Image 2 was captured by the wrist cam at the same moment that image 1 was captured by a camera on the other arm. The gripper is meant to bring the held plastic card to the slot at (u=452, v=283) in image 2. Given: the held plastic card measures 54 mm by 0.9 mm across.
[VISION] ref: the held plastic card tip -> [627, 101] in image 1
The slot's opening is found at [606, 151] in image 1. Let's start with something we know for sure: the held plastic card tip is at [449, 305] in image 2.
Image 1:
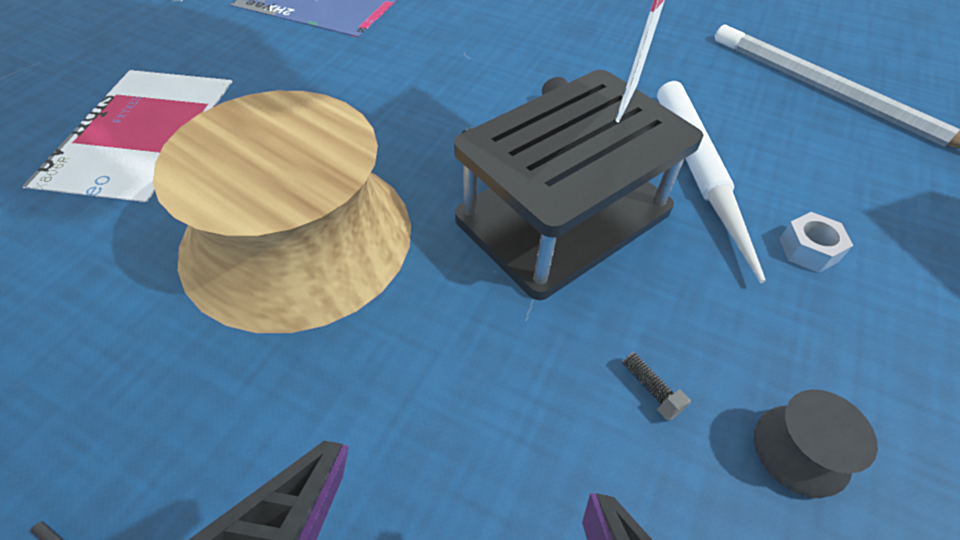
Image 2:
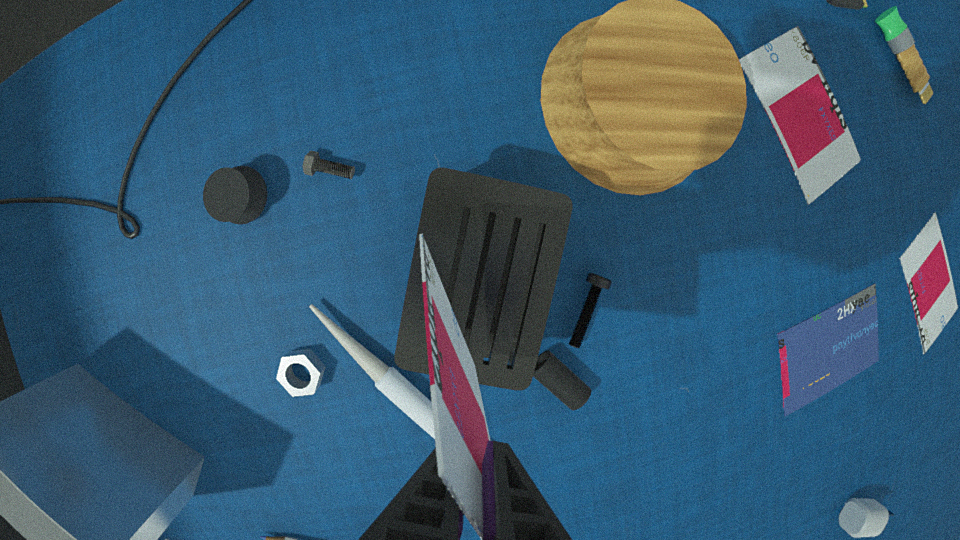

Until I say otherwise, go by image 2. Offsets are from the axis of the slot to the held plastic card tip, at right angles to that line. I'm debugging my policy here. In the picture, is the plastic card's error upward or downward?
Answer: Downward

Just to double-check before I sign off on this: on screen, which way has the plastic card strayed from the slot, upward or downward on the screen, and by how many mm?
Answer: Downward, 4.3 mm

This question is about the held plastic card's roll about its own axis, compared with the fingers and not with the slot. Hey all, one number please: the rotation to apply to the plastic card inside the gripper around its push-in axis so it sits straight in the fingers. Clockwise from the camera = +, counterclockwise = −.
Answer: 28°

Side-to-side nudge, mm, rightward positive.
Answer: 0.7 mm

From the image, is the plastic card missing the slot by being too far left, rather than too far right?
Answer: Yes

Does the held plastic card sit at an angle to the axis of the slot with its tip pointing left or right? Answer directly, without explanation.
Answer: Left

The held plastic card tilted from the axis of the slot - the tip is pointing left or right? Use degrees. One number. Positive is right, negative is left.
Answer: -6

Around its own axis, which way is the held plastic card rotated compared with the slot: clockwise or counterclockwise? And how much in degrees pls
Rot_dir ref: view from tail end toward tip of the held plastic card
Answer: Counterclockwise, 30°

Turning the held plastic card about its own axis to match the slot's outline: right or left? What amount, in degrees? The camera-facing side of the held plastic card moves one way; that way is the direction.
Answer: Right, 30°

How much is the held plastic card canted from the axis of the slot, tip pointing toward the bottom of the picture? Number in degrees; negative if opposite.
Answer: -21

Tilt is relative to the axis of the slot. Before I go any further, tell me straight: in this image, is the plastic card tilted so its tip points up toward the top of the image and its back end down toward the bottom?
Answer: Yes
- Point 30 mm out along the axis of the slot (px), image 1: [627, 72]
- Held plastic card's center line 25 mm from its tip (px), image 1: [654, 18]
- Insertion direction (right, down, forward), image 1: [-0.02, 0.62, 0.79]
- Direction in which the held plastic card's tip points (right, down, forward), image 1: [-0.17, 0.83, 0.53]
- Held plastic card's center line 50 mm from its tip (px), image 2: [467, 417]
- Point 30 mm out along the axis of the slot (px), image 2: [450, 299]
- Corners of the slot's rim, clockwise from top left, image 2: [464, 206], [471, 207], [440, 356], [434, 355]
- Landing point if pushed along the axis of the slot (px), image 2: [450, 295]
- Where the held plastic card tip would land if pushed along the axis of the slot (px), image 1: [614, 145]

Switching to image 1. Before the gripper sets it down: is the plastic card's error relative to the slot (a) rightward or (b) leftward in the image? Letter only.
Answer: a

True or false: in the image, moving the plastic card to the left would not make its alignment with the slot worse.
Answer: True
